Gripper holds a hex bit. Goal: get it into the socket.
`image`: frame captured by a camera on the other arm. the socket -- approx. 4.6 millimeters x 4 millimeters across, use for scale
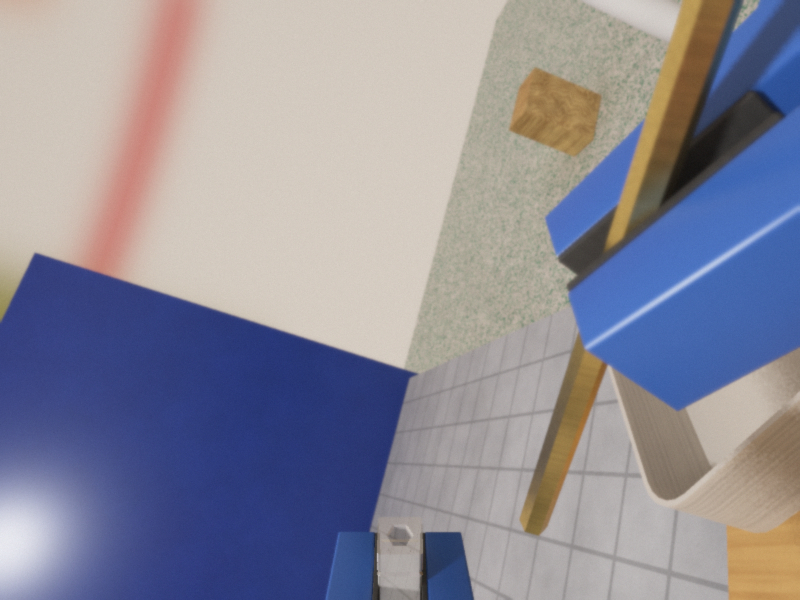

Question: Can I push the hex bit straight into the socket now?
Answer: No. Tilt the hex bit's back end 3° left and 3° farther from the camera, pivoting on its tip. Twist it 16° counterclockwise, as seen from its back end. Move the hex bit 22 mm left and 12 mm farther from the camera. Then push it straight in.

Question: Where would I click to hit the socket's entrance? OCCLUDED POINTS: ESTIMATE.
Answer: [400, 535]

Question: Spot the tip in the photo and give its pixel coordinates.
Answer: [532, 524]

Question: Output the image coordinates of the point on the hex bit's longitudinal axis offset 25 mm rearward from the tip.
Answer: [571, 411]

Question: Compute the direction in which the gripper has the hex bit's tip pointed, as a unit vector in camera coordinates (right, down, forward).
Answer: [-0.05, 0.77, 0.63]

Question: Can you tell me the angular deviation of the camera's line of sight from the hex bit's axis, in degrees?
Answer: 34

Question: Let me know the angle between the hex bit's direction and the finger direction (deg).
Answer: 35

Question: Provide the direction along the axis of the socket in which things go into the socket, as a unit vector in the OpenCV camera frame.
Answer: [0.00, 0.81, 0.58]

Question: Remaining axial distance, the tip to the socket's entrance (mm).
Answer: 26 mm

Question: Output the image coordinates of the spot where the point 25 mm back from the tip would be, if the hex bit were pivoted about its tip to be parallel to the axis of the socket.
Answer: [559, 401]

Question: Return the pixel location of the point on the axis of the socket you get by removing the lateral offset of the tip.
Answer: [400, 442]
